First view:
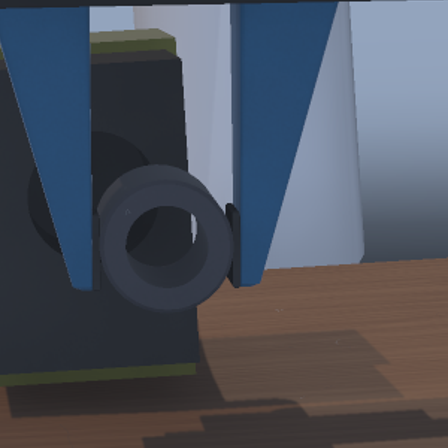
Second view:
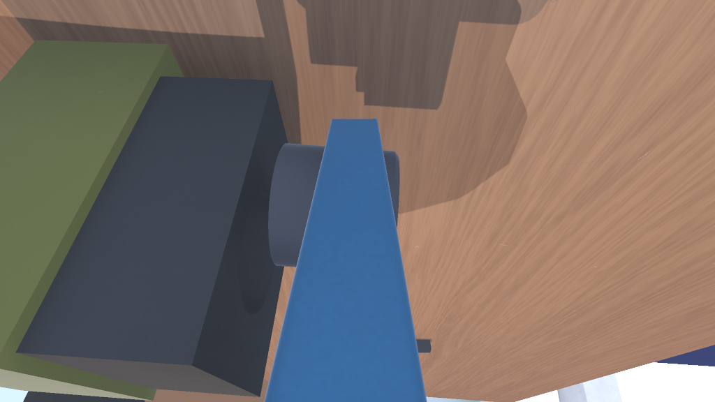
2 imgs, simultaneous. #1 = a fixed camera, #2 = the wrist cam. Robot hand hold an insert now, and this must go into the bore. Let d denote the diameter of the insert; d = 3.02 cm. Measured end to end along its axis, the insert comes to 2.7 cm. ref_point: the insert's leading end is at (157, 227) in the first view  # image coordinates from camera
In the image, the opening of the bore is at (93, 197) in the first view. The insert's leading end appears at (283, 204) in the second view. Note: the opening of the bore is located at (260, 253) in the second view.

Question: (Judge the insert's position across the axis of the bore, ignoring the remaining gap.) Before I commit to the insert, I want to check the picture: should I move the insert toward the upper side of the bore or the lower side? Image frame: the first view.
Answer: Move it toward the upper side in the picture.
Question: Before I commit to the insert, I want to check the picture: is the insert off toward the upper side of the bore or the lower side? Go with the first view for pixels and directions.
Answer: It's off toward the lower side in the picture.
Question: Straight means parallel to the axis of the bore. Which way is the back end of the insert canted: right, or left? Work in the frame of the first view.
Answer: It's canted left.
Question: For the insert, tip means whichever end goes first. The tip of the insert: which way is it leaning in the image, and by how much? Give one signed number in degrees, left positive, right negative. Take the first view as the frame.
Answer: -2°
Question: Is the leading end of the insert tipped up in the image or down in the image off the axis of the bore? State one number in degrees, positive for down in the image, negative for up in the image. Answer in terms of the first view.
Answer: 0
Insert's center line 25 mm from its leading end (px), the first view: (166, 245)
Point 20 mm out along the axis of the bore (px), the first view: (100, 209)
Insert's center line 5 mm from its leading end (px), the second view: (303, 205)
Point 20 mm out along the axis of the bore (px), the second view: (334, 257)
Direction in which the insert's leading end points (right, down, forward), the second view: [-1.00, -0.07, 0.01]
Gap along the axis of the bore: 8 mm
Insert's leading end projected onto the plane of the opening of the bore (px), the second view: (253, 202)
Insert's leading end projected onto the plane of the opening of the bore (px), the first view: (153, 222)
